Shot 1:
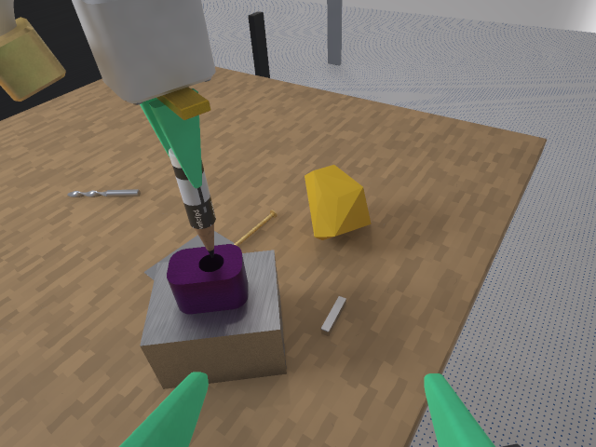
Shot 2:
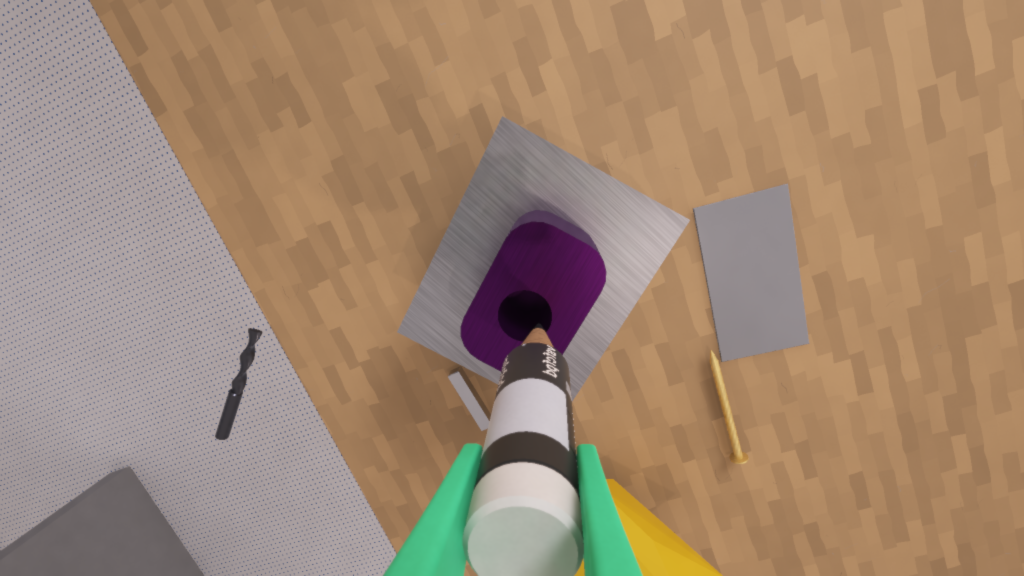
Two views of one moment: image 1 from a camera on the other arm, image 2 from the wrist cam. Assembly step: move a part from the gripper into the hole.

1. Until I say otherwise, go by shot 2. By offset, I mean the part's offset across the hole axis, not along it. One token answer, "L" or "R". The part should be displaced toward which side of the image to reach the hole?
L

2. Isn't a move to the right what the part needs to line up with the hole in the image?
No

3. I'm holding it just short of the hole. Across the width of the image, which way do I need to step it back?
To the left.

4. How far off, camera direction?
3.0 mm too far from the camera.

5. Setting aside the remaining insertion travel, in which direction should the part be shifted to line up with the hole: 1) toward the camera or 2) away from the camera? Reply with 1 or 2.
1

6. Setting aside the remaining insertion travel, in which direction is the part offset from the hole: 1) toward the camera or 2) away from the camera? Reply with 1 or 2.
2
